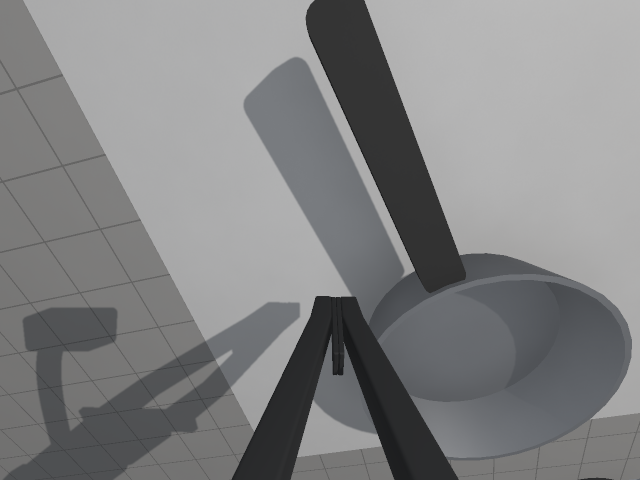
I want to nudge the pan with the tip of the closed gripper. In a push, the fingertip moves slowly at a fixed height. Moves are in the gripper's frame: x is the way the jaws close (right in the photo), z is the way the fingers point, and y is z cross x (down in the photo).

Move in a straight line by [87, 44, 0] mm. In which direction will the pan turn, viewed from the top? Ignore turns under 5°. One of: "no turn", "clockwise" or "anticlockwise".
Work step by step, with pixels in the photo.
The push goes from [335, 306] to [475, 367].
In the photo, it goes mostly right.
The center of mass is at [464, 340]. Projected to the push's height, it's at [480, 367].
The push's line passes through the center of mass.
Pushing right, through the center of mass, slides it with almost no turn.
Answer: no turn

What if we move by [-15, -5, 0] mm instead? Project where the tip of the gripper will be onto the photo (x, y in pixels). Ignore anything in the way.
[307, 297]
